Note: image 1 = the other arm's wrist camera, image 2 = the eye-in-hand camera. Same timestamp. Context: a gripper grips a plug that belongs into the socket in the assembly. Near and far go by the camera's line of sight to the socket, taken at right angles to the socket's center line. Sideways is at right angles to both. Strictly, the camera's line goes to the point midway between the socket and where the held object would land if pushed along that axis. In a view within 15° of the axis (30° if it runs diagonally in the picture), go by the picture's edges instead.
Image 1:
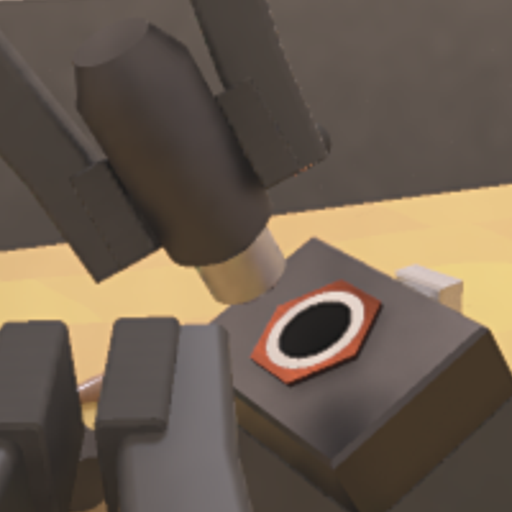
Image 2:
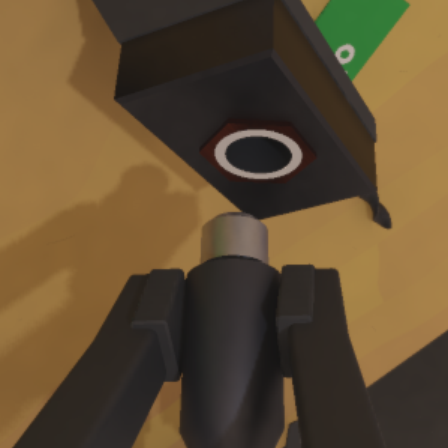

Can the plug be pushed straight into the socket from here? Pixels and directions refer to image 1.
Not yet. Shift the plug 5.5 mm right and 1.6 mm away from the camera. Then push it straight in.
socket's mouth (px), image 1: [314, 329]
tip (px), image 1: [253, 284]
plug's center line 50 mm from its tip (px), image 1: [122, 61]
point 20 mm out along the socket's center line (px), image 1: [268, 252]
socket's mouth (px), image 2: [258, 155]
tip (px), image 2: [235, 222]
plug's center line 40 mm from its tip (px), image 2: [233, 395]
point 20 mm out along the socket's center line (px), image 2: [257, 230]
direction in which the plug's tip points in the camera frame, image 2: [-0.07, -0.90, 0.44]
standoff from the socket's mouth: 16.8 mm
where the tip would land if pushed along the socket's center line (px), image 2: [237, 161]
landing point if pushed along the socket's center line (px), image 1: [292, 348]
